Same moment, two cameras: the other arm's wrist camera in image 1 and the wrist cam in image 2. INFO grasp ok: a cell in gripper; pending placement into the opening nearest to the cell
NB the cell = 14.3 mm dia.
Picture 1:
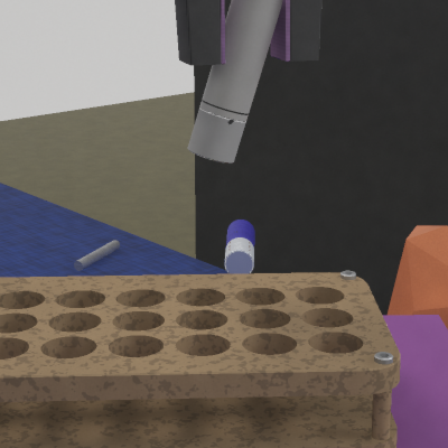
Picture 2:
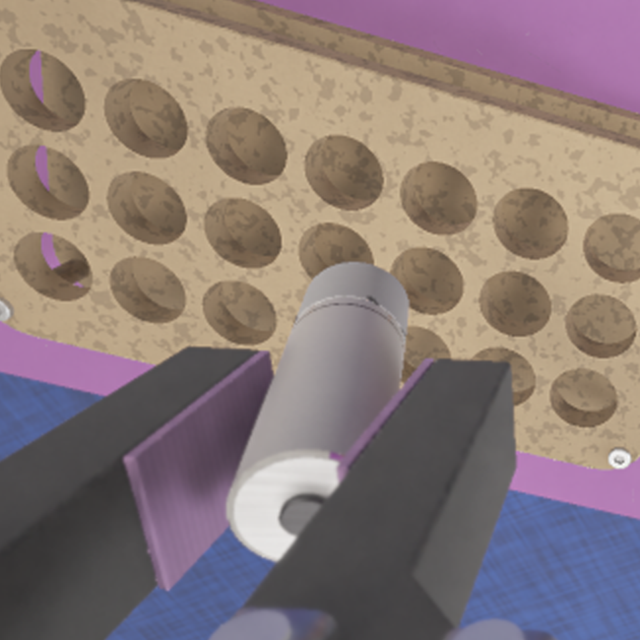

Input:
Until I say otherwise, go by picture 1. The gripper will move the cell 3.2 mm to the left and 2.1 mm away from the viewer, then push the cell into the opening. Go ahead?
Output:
No. Tilt the cell's back end 17 deg to the left and 4 deg toward the viewer, pivoting on its tip. Then make that move, and guide it straight in.
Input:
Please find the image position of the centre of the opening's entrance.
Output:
(200, 297)
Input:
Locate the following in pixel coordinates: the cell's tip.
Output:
(210, 156)
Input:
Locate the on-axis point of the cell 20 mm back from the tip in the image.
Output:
(230, 91)
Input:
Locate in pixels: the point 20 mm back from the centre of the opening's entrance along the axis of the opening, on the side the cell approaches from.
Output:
(200, 235)
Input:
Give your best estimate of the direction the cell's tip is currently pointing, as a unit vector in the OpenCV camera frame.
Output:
[-0.29, 0.94, 0.20]
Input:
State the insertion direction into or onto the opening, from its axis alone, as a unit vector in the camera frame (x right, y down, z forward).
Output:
[0.00, 0.96, 0.27]
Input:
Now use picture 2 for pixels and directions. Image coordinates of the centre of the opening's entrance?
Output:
(438, 199)
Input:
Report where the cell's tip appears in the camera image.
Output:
(358, 305)
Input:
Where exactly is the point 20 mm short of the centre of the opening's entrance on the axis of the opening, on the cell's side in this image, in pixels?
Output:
(401, 232)
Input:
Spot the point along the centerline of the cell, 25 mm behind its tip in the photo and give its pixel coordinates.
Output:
(338, 387)
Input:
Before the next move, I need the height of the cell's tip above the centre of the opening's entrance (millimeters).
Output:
45.2
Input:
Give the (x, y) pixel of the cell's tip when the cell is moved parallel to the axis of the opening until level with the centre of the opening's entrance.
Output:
(453, 213)
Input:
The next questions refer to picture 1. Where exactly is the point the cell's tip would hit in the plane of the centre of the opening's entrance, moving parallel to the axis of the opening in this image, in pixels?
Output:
(211, 299)
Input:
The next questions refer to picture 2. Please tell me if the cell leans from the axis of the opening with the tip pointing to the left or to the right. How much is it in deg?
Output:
17 deg left
